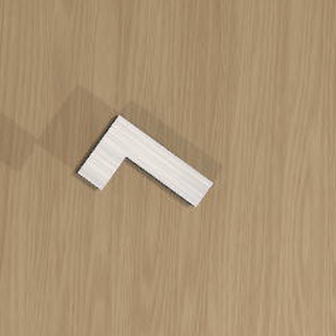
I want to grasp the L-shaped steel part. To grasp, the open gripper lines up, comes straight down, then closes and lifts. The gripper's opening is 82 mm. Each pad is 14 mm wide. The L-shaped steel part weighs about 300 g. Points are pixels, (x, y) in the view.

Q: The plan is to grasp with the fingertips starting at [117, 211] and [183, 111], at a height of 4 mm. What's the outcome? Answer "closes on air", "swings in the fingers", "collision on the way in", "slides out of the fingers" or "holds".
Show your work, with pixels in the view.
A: Way in: clear.
The fingers overlap it by 14 mm from their tips.
Width at the pads: 19 mm
Once gripped, the pads press on it head-on.
Weight: about 300 g
Center of mass: [140, 161], 9 mm horizontally from the middle of where it's gripped
The pads can hold that.
Answer: holds
